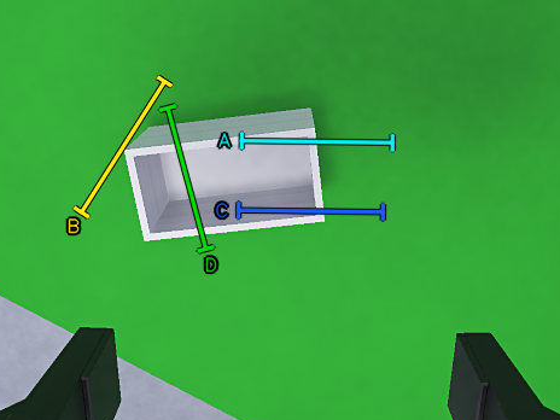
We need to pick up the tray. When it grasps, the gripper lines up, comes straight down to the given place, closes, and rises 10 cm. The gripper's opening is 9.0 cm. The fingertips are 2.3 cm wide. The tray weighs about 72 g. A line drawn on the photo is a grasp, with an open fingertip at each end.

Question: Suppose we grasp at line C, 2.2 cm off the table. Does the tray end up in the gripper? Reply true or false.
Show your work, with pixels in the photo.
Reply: Open fingertips: (238, 210) and (382, 212)
Way in: a finger hits the tray at (232, 231).
Answer: false
